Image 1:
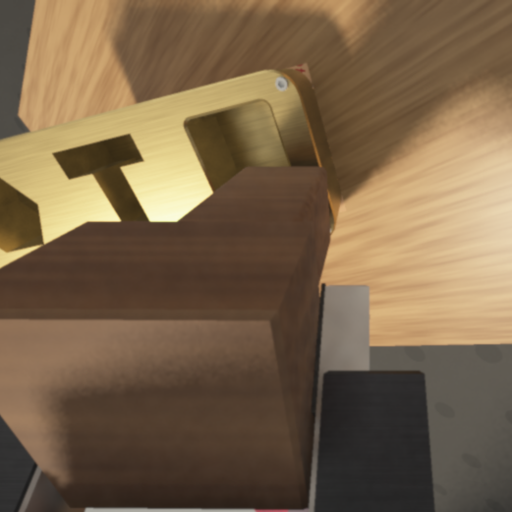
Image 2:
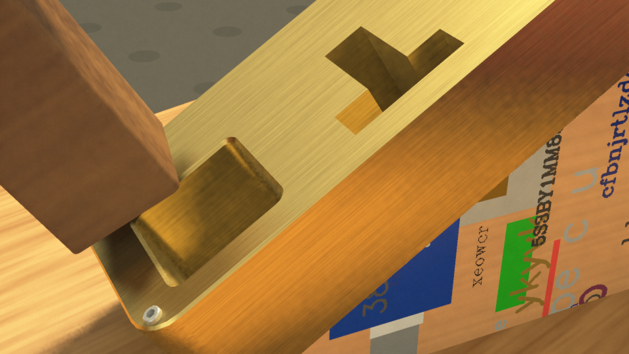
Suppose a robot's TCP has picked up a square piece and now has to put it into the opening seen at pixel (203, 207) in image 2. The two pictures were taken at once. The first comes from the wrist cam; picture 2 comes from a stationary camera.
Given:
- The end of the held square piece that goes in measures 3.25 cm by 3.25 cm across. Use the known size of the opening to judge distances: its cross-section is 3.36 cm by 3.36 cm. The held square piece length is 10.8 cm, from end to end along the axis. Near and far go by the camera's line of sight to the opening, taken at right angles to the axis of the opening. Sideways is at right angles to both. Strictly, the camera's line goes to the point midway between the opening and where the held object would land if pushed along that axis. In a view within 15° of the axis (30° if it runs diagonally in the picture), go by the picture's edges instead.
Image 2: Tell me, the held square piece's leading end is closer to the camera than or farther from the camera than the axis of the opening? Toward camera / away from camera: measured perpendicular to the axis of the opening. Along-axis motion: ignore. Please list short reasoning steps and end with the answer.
Image 2: tip at x=118, y=185, opening at x=203, y=207
Image 1: tip at x=289, y=207, opening at x=241, y=155
Let g be the gap along the axis, d the offset away from image 2's camera, and s the offset to the right in image 2
s ≈ -11.9 mm
In image 2 it looks 18.8 mm out along the axis: 0.81 g + 0.58 d + 0.02 s = 18.8
In image 1 it looks 25.5 mm across the axis (down is positive): 0.97 d - 0.26 s = 25.5
Solving: g = 7.0 mm, d = 23.1 mm
Final answer: Farther

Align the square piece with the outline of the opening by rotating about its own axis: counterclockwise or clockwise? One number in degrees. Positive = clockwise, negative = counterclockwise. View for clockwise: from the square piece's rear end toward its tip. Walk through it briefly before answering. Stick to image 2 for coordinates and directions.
Across its tip, its midline runs from x=67, y=217 to x=170, y=152
Matched to the opening, that would run from x=70, y=225 to x=167, y=145
So it's rolled about 12° clockwise
Final answer: -12

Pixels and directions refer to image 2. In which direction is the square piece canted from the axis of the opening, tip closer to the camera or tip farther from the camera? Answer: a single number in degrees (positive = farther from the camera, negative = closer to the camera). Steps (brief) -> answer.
If it were straight, the square piece would be seen about 59° from end-on
It's seen about 58° from end-on
Its rear end leans 59 - 58 = 1° closer to the camera, so its tip points farther from the camera
Final answer: 1

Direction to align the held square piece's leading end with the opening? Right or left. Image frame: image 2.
Right
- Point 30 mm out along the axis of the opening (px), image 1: x=214, y=175
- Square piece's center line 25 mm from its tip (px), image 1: x=274, y=230
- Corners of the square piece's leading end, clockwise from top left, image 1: x=242, y=166, x=326, y=166, x=331, y=243, x=255, y=243
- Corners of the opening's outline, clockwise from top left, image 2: x=130, y=219, x=229, y=136, x=283, y=194, x=173, y=287
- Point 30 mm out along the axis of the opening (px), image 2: x=132, y=127
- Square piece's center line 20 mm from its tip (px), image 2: x=71, y=135
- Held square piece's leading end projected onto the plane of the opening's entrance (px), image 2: x=134, y=201
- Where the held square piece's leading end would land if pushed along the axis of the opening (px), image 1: x=292, y=201

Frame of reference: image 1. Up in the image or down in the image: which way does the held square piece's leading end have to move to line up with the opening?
Up

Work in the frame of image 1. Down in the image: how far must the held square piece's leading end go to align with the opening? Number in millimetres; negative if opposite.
-18.9
